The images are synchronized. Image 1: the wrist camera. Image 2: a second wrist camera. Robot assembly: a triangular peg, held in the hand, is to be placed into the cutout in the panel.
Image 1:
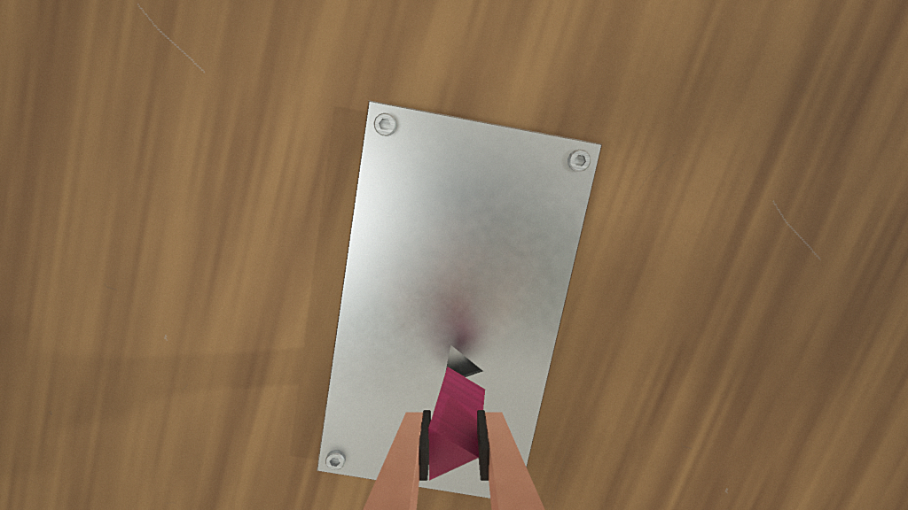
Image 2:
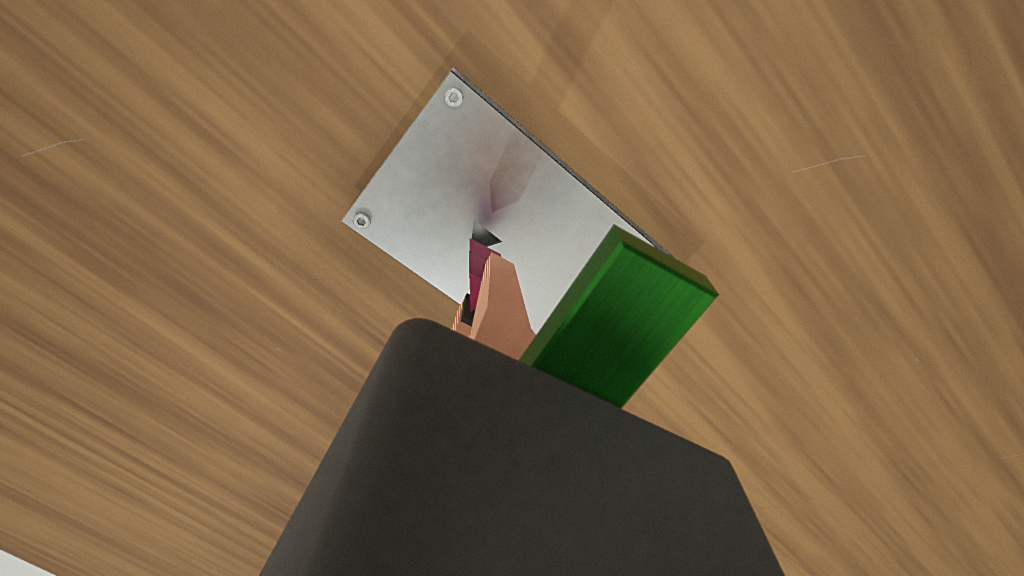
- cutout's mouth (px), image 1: (459, 367)
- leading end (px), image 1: (459, 388)
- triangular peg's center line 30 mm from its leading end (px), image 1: (446, 452)
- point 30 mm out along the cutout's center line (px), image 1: (460, 421)
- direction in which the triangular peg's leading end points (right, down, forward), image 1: [0.11, -0.17, 0.98]
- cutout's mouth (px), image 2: (482, 238)
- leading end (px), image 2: (480, 254)
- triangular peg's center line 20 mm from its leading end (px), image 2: (481, 277)
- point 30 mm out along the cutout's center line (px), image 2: (477, 276)
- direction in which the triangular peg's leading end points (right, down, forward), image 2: [-0.07, -0.39, 0.92]
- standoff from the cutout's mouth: 13.6 mm
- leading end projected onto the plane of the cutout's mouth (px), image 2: (482, 238)
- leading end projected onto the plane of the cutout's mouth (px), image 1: (459, 366)
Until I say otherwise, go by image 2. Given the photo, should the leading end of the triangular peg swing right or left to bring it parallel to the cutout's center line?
right
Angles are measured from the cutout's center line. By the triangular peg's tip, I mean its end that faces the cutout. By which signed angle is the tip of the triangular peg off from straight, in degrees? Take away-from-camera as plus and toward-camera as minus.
+5°
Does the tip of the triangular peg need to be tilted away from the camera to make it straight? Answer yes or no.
no
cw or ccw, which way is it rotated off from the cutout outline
ccw
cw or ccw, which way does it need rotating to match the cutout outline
cw
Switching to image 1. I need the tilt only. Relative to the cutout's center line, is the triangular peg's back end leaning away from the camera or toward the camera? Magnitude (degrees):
toward, 1°
